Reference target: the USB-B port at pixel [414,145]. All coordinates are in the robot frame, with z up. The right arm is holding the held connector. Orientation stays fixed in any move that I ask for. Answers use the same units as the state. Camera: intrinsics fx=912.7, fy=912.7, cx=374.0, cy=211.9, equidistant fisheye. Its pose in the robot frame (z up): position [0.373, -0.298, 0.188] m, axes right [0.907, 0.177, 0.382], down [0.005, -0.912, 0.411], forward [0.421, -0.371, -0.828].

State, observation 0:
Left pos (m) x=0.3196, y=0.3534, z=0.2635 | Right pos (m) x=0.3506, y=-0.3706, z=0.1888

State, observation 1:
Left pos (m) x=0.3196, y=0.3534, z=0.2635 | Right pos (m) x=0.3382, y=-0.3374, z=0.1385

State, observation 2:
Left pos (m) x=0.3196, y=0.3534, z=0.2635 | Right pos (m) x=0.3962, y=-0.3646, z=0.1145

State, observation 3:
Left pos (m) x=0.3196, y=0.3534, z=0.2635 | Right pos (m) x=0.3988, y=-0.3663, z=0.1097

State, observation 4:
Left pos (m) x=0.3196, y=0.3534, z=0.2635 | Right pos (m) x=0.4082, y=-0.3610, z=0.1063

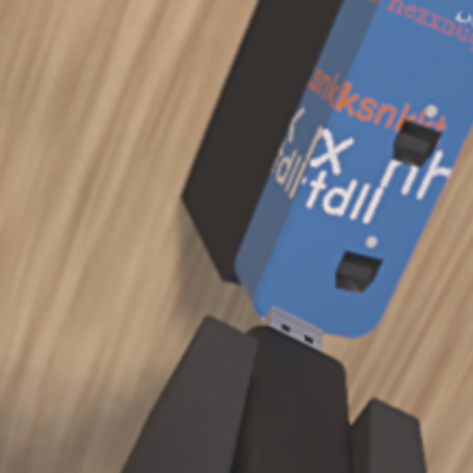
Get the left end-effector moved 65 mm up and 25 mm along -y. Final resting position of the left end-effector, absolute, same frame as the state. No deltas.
x=0.3196, y=0.3284, z=0.3285
